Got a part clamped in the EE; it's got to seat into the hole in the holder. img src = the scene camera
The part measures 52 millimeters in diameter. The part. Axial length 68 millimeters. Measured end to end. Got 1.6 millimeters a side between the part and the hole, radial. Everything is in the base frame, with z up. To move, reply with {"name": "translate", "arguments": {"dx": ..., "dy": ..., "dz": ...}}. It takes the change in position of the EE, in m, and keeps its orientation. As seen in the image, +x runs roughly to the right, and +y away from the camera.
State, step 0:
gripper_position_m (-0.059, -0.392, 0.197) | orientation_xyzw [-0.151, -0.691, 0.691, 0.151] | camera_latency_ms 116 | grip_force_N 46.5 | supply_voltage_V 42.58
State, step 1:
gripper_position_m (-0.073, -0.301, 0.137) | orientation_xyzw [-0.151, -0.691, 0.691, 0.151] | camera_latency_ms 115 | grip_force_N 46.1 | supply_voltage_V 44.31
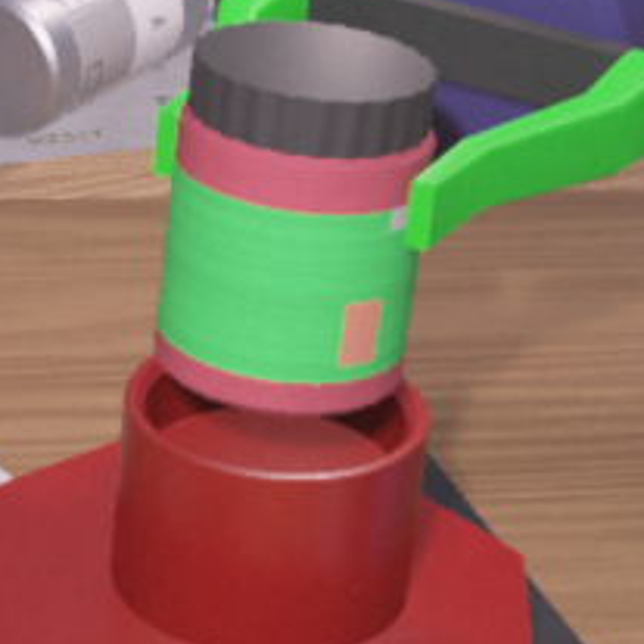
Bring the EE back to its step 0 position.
{"name": "translate", "arguments": {"dx": 0.014, "dy": -0.091, "dz": 0.060}}
